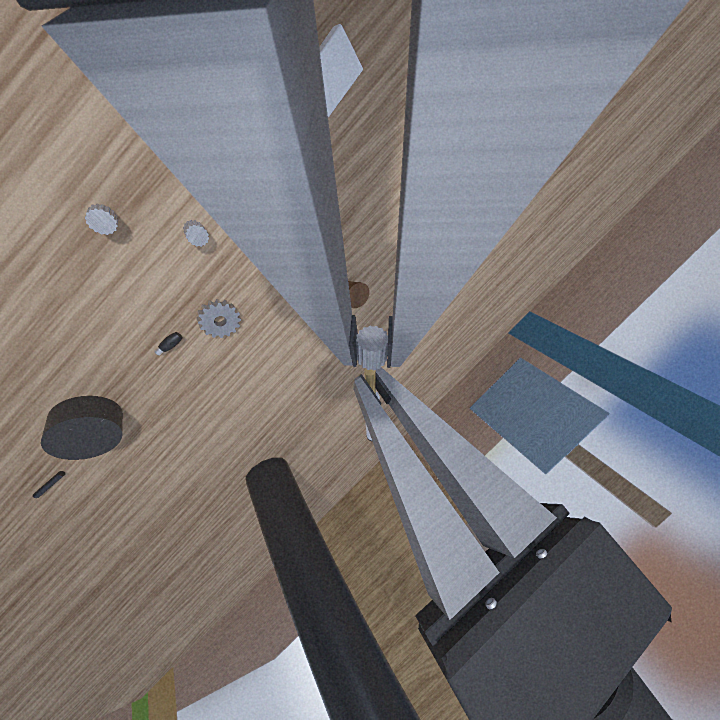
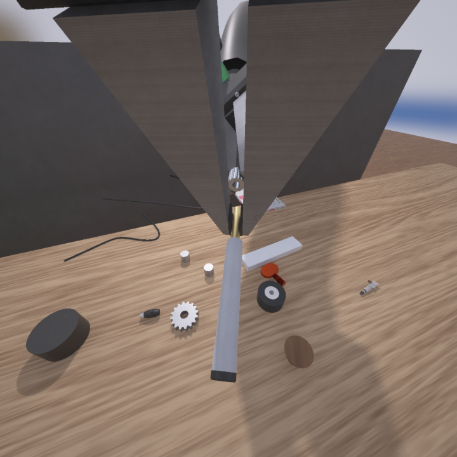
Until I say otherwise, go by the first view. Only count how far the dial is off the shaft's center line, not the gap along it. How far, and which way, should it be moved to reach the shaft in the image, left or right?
1.4 mm left
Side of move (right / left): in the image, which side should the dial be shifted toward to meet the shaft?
Left
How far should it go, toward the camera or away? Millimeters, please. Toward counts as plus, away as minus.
-7.3 mm
